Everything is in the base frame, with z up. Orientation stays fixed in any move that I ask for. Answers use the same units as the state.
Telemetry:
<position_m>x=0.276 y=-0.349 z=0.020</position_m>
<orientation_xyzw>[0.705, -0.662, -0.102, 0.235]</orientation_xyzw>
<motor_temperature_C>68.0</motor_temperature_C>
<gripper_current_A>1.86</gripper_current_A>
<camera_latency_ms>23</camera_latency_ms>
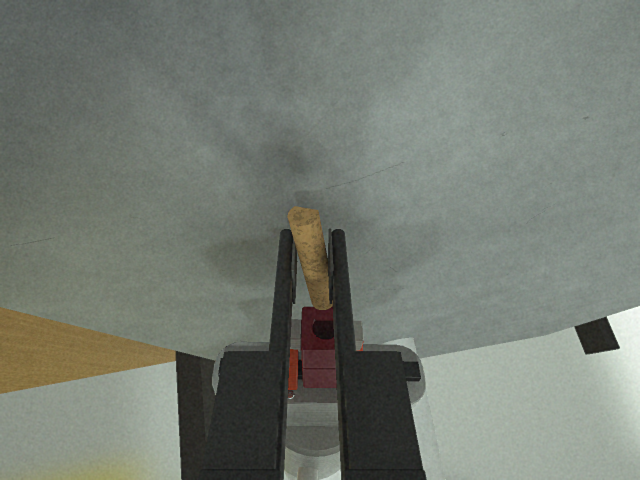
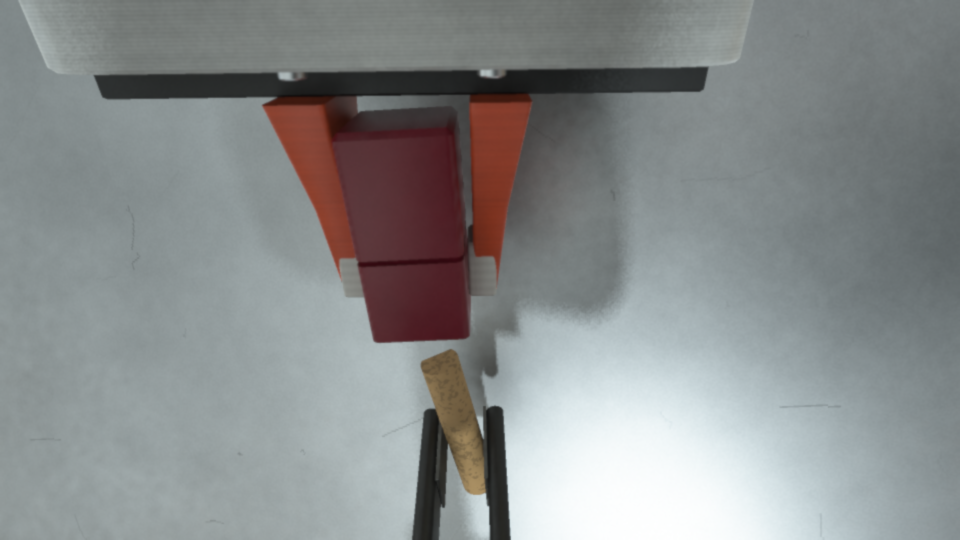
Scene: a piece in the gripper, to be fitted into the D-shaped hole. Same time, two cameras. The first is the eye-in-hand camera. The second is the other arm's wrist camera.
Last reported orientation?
[0.705, -0.662, -0.102, 0.235]
